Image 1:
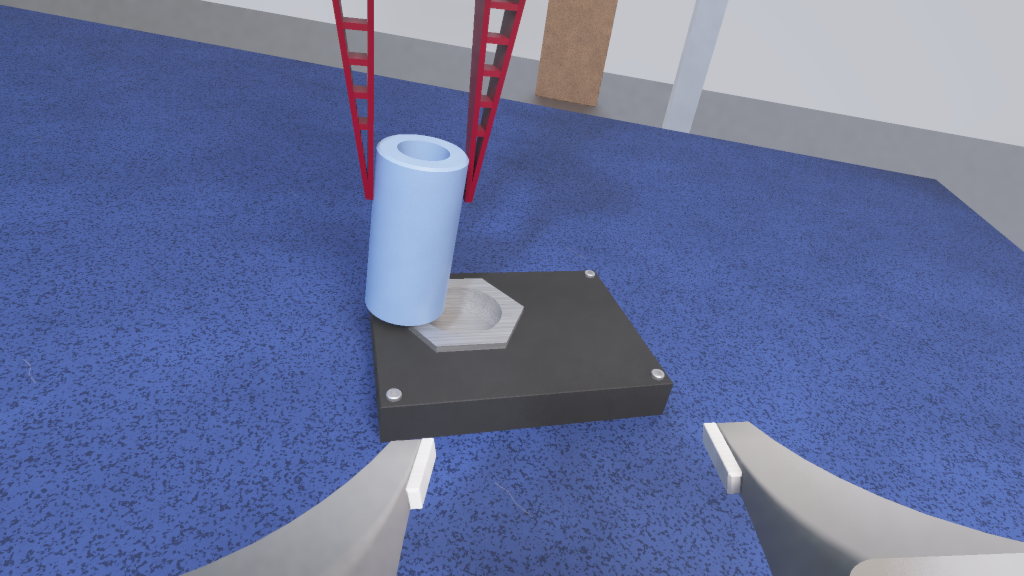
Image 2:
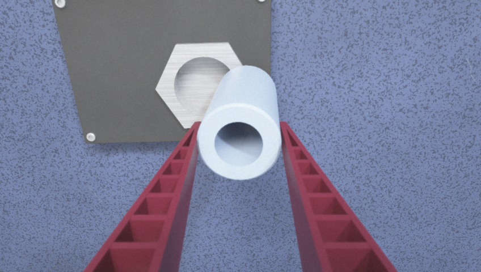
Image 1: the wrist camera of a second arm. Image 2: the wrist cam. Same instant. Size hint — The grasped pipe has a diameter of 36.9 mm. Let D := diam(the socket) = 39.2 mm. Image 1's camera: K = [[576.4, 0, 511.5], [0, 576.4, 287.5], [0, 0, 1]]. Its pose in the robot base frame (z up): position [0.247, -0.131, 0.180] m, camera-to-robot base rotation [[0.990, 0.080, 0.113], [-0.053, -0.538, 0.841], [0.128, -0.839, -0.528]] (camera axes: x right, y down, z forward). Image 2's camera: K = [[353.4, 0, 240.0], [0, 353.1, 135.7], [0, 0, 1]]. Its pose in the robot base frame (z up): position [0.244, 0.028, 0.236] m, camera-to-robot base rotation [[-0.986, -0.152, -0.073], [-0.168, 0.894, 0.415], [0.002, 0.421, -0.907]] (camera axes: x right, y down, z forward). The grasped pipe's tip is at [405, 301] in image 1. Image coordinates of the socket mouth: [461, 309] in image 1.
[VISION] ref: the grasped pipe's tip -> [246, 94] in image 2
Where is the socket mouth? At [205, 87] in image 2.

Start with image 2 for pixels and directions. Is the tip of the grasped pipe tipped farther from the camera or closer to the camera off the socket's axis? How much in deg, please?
farther, 1°
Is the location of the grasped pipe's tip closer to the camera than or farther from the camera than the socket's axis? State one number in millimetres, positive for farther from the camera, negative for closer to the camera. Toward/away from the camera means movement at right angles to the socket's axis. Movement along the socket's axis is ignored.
0
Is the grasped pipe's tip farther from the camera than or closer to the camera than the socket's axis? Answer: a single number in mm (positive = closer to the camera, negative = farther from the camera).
0
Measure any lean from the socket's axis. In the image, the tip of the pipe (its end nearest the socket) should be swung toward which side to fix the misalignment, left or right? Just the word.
left
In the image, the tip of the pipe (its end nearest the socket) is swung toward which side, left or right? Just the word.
right
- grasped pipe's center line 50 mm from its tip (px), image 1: [417, 205]
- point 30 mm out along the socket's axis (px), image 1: [466, 254]
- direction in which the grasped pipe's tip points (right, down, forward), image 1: [-0.20, 0.82, 0.53]
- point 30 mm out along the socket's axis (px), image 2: [200, 104]
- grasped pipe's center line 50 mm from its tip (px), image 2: [242, 123]
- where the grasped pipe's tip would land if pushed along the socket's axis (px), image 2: [246, 93]
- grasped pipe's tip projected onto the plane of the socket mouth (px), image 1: [405, 305]
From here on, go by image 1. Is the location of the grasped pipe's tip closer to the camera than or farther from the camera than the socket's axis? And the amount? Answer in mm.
0 mm
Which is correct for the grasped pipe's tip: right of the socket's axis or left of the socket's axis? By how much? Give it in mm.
left, 26 mm
